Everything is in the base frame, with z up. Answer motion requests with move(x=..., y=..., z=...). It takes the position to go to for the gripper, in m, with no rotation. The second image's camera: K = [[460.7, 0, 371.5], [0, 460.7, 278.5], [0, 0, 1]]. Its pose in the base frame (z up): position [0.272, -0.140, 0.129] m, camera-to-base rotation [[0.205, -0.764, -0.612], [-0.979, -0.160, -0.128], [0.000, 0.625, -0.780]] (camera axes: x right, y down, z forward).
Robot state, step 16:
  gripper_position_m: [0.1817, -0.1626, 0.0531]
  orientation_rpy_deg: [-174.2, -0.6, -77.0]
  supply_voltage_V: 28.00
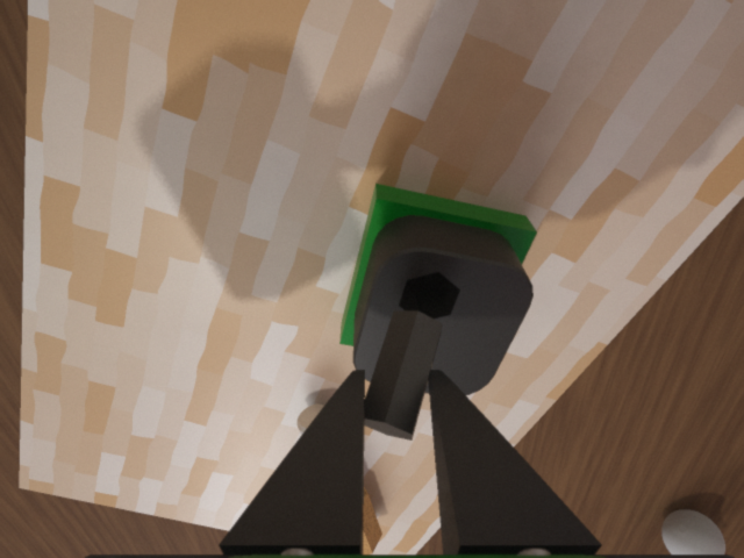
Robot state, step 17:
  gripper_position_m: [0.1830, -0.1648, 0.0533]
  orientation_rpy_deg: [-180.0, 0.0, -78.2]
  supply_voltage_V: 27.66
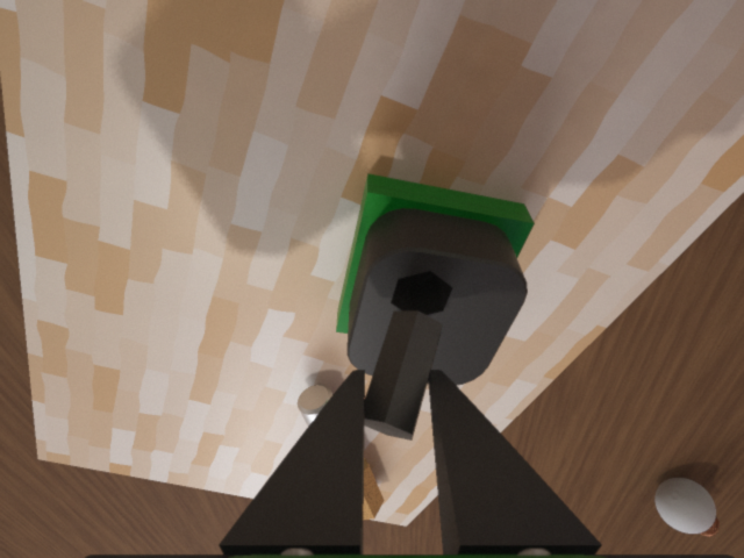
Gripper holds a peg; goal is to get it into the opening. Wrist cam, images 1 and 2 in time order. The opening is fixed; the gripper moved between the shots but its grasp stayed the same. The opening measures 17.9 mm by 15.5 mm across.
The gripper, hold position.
move(x=0.1830, y=-0.1648, z=0.0533)
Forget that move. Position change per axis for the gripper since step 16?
[0.0013, -0.0022, 0.0002]
